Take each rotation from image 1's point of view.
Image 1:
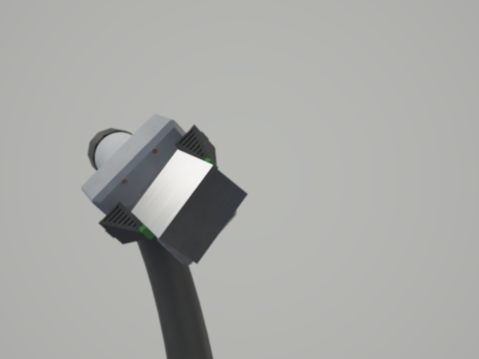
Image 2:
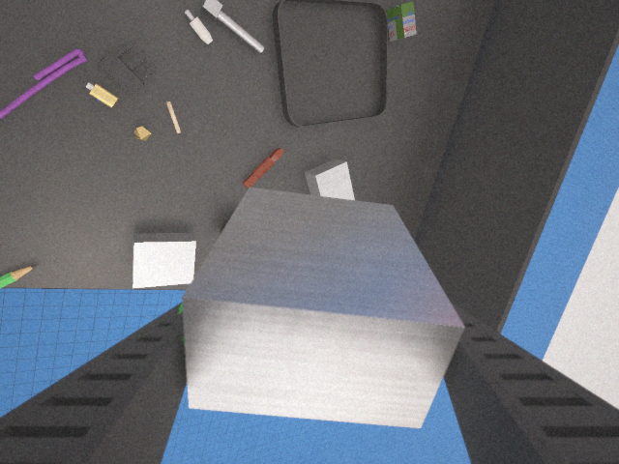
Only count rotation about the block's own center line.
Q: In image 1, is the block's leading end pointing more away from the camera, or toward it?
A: toward
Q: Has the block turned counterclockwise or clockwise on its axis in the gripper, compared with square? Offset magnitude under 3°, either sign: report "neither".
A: counterclockwise
